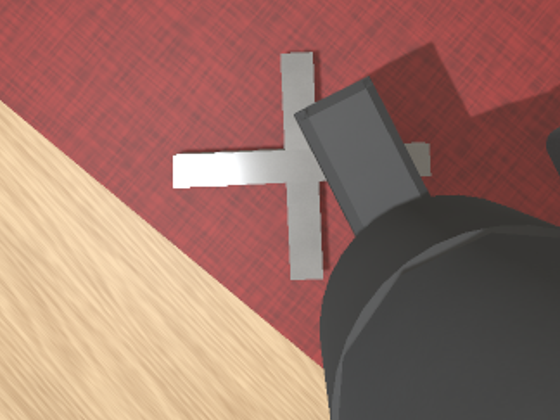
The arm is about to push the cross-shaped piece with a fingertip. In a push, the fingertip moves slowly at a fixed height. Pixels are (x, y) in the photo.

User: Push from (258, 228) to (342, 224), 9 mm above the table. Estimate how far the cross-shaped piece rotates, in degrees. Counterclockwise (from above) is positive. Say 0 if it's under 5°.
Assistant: 27
